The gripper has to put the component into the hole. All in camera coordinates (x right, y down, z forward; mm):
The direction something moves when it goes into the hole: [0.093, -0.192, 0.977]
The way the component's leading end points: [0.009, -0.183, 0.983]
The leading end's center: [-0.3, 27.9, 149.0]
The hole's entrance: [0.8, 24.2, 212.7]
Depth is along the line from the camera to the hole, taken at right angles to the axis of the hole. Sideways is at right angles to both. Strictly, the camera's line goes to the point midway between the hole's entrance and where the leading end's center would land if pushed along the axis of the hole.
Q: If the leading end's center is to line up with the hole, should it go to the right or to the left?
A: Left

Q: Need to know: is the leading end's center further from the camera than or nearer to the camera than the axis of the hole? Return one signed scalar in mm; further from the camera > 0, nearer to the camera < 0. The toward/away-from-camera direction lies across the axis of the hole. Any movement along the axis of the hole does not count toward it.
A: -9.6

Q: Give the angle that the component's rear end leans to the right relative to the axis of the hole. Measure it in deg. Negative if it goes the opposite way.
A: 4.5

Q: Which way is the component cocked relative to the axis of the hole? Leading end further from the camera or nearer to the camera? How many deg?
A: Further, 1.8°
